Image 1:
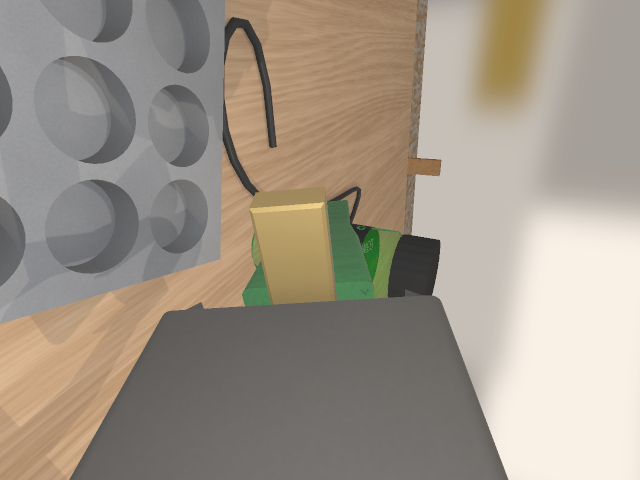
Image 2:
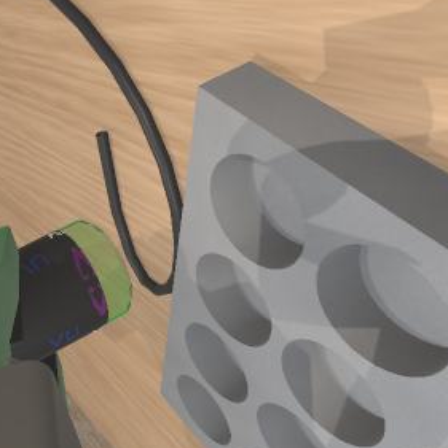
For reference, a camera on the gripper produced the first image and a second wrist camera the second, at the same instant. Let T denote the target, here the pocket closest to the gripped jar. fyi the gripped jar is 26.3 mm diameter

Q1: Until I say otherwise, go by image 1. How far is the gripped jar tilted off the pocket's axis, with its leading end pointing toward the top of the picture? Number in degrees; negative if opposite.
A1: 1
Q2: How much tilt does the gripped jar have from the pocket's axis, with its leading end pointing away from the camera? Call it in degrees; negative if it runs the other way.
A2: 0
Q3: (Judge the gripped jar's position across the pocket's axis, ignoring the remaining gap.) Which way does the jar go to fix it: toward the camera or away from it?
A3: Toward the camera, 4.8 mm.
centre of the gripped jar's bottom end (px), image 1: [267, 242]
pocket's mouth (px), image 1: [181, 216]
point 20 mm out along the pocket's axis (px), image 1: [216, 223]
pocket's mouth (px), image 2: [253, 213]
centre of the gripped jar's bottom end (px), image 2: [105, 264]
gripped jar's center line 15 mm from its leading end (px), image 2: [53, 291]
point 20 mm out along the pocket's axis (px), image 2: [191, 246]
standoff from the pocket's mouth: 4.35 cm
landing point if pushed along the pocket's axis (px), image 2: [246, 191]
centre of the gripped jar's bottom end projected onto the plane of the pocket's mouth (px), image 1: [188, 227]
